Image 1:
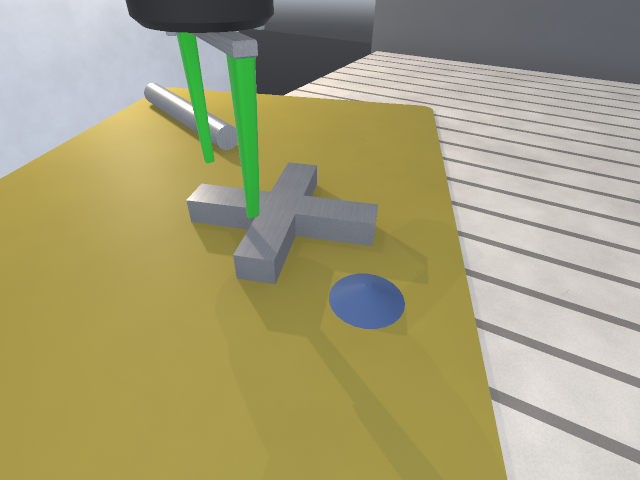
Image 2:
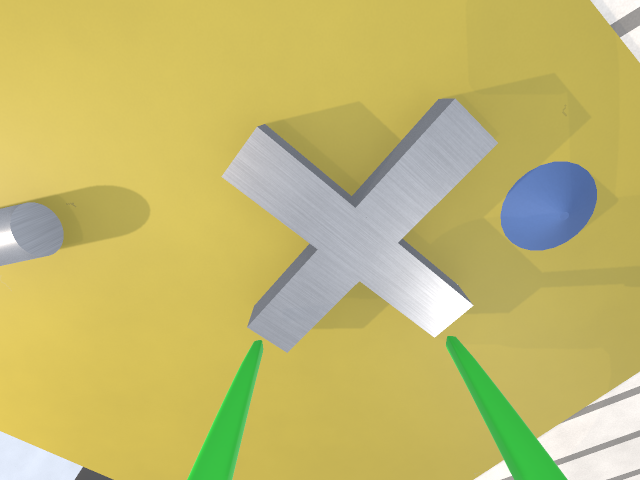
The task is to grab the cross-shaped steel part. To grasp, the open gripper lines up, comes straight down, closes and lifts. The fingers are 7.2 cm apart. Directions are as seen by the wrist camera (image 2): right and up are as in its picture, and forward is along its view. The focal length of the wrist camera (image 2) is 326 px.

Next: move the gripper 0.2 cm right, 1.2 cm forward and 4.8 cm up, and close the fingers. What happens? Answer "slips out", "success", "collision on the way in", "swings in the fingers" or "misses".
success
